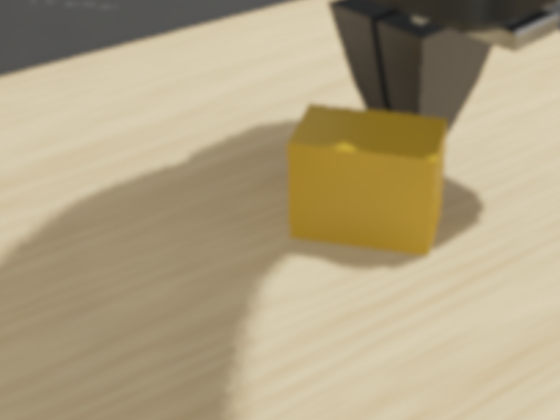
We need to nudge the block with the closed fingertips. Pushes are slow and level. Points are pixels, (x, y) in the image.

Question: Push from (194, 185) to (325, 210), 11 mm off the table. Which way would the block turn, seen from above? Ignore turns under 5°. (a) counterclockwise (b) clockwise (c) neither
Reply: a
